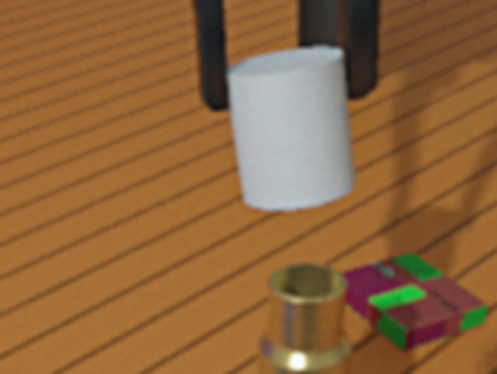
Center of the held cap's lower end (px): [299, 191]
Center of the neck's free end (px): [307, 280]
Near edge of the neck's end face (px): [306, 301]
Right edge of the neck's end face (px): [346, 281]
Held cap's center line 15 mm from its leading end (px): [290, 120]
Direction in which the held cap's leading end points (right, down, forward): [0.15, 0.87, 0.47]
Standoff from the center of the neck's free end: 0.0221 m
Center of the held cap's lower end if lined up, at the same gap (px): [310, 190]
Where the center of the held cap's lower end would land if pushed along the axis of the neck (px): [296, 281]
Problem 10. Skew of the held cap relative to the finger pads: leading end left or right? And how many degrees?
Right, 6.5°
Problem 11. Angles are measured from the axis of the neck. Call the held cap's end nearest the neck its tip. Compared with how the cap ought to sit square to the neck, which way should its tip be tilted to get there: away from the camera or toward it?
Away from the camera
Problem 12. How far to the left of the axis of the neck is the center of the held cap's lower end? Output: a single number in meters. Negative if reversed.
0.0024
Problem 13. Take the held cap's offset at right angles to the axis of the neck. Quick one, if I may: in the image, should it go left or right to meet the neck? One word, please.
right
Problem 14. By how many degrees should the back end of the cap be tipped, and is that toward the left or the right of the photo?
8.9°, toward the right.
